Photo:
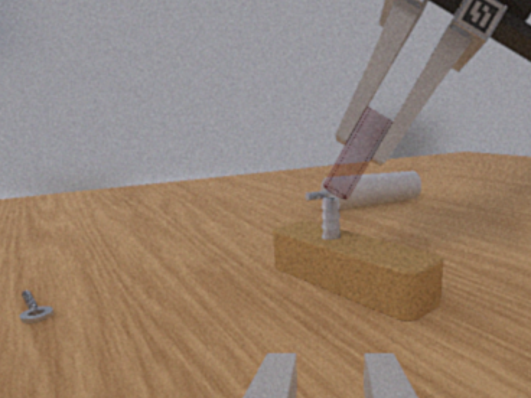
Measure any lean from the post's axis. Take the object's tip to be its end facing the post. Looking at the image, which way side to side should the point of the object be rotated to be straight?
Right
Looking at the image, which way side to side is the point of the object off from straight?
Left
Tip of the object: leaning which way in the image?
Left
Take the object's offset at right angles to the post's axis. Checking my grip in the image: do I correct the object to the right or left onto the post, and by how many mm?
Left, 2.4 mm
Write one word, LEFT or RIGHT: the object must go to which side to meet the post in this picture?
LEFT
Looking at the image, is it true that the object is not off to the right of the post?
No
